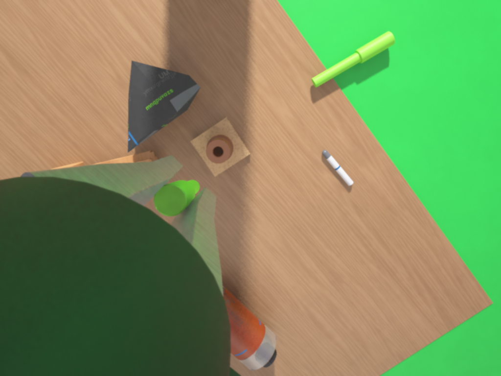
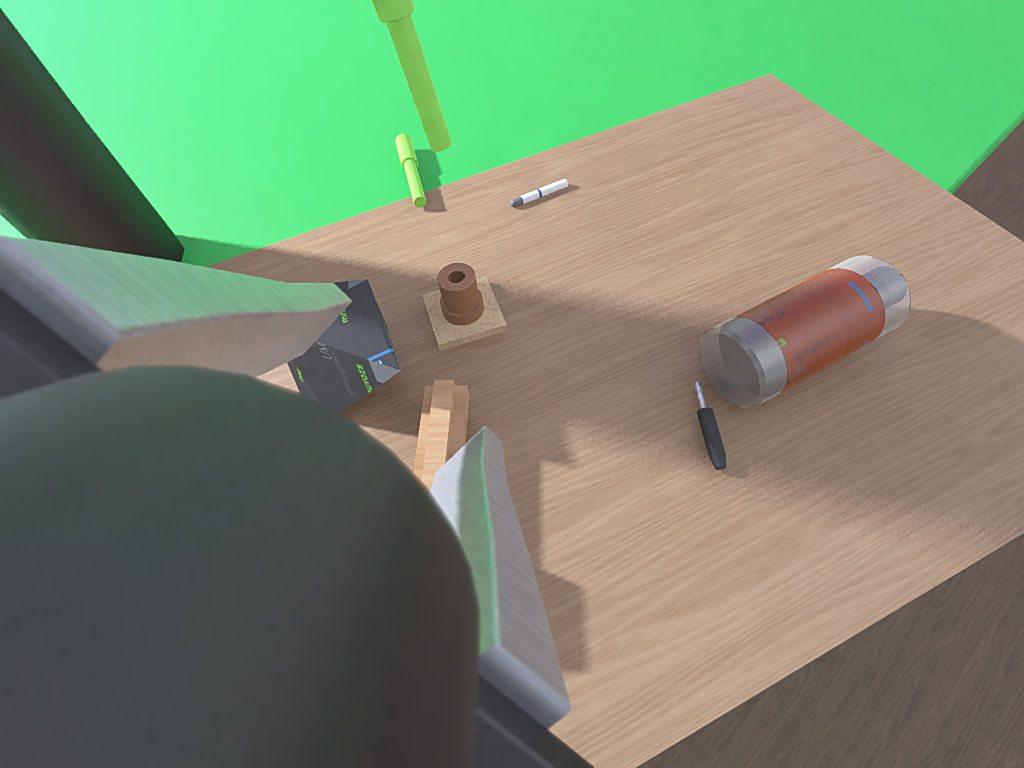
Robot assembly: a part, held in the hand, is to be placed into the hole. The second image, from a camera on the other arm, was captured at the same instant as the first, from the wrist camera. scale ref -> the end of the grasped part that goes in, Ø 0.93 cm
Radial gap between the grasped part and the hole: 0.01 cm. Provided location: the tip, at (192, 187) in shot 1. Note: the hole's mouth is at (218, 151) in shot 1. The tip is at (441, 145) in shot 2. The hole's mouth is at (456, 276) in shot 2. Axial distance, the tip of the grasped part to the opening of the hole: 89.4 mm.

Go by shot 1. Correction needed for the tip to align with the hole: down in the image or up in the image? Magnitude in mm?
10.9 mm up
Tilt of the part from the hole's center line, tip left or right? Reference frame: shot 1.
Left
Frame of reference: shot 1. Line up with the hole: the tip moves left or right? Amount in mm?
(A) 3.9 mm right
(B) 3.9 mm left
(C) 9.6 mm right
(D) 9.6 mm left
C
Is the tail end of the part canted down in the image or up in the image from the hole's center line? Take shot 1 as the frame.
Up
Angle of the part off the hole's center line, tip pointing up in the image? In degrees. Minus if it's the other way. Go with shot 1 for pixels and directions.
-10
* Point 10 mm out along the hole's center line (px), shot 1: (217, 153)
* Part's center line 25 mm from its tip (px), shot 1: (187, 189)
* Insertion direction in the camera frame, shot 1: [-0.02, -0.25, 0.97]
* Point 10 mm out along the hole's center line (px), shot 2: (453, 263)
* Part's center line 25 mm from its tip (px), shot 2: (420, 83)
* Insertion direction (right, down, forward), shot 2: [0.06, 0.53, 0.85]
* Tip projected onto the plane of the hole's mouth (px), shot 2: (469, 291)
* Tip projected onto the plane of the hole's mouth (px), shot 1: (208, 163)
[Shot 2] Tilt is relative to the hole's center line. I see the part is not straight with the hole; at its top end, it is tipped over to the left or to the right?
It is tipped to the left.
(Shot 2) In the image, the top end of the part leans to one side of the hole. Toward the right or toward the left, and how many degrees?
Toward the left, 8°
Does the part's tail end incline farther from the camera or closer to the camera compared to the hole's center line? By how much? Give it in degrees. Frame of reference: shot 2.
8° farther
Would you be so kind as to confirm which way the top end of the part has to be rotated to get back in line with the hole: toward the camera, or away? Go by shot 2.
Toward
